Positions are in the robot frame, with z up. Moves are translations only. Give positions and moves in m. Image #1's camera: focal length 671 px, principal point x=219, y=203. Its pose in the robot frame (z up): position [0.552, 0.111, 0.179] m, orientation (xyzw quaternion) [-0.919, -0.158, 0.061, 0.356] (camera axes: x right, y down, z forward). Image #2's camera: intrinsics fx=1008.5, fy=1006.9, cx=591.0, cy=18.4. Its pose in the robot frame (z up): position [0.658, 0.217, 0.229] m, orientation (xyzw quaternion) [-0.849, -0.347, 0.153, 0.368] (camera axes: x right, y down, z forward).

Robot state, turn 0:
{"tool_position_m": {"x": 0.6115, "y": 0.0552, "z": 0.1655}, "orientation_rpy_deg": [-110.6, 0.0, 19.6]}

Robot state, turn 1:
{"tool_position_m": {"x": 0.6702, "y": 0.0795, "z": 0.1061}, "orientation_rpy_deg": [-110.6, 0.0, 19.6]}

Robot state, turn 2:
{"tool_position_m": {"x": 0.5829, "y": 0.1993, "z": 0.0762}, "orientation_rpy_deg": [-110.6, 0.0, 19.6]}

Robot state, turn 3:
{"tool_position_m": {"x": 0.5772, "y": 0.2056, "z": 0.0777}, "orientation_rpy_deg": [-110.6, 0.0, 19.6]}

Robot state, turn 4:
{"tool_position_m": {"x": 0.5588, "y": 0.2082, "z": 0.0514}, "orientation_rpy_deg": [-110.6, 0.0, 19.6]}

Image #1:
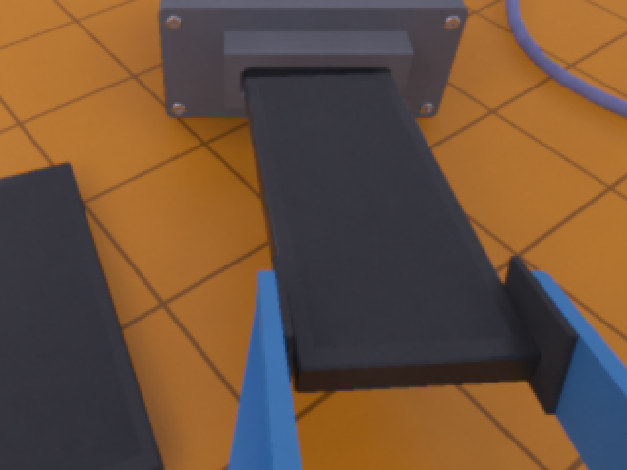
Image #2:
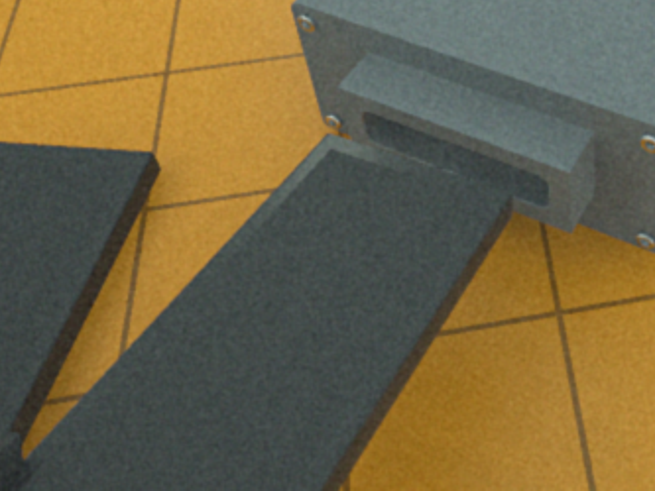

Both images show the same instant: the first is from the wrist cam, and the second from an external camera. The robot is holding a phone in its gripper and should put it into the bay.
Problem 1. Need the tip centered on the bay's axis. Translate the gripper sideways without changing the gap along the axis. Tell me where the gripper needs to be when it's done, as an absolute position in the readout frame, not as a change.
{"x": 0.5602, "y": 0.2087, "z": 0.0435}
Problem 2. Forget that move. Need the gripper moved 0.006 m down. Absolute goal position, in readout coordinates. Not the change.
{"x": 0.5588, "y": 0.2082, "z": 0.0454}
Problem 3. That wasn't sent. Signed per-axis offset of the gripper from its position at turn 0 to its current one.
{"x": -0.0527, "y": 0.1530, "z": -0.1141}
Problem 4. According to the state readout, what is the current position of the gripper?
{"x": 0.5588, "y": 0.2082, "z": 0.0514}
